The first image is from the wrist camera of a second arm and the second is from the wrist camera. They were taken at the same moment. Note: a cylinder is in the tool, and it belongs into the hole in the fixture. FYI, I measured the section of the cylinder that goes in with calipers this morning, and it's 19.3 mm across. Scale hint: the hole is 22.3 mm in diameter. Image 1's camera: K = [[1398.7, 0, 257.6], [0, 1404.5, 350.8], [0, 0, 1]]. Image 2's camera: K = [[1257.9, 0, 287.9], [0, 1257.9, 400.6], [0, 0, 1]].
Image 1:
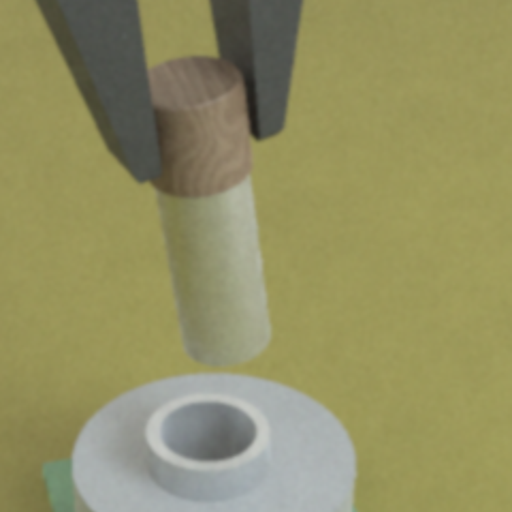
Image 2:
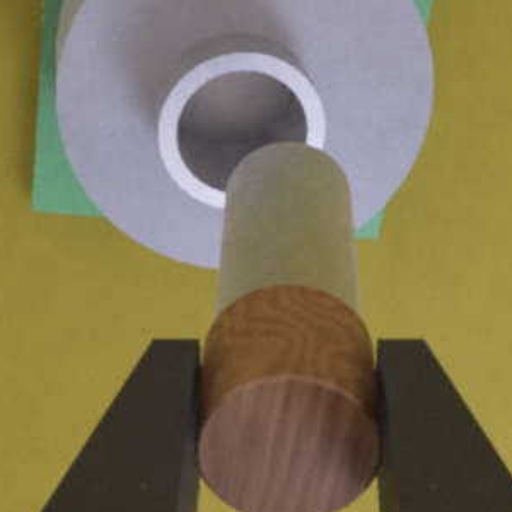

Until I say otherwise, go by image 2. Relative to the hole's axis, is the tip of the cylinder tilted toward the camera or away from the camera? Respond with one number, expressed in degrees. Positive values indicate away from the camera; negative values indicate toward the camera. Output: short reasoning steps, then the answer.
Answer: Tip at (288, 200)
50 mm back along its center line: (288, 390)
If it were straight, that would be at (348, 389)
The difference has a component of 13.2 px toward the camera
At about 6.59 px/mm, that's 13.2 / 6.59 = 2.0 mm
Its rear end leans asin(2.0 / 50) = 2° that way, so its tip points away from the camera
Answer: +2
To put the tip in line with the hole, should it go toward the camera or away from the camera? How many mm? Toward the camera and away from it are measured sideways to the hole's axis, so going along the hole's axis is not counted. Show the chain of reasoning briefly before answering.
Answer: Image 2: tip at (288, 200), hole at (242, 134)
Image 1: tip at (226, 338), hole at (208, 430)
Let g be the gap along the axis, d the offset away from image 2's camera, and s the offset to the right in image 2
s ≈ 4.0 mm
In image 2 it looks 11.4 mm out along the axis: 0.42 g + 0.91 d - 0.02 s = 11.4
In image 1 it looks 20.1 mm out along the axis: 0.79 g - 0.47 d + 0.4 s = 20.1
Solving: g = 24.3 mm, d = 1.4 mm
Answer: toward, 1.4 mm
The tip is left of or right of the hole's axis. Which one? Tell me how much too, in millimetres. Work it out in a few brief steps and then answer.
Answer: Tip at (288, 200), hole at (242, 134)
Gap along the axis ≈ 24.3 mm
Pushed straight in, it lands at (267, 134)
Its miss has a component of 24.0 px right
Scale that way ≈ 5.95 px/mm
Offset = 24.0 / 5.95 = 4.0 mm
Answer: right, 4.0 mm
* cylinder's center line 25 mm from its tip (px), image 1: (211, 243)
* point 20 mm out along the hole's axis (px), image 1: (208, 358)
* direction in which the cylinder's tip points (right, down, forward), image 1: [0.11, 0.78, 0.62]
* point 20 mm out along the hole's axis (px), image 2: (257, 187)
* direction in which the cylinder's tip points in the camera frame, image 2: [0.00, -0.59, 0.81]
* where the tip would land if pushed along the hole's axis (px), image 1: (225, 426)
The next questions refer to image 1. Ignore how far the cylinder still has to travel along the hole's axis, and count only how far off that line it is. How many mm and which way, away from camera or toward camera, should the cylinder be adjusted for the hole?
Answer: 1.6 mm toward the camera.
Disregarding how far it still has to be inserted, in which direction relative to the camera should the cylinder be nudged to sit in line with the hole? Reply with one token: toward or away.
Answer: toward
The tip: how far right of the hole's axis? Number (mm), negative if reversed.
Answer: +3.9
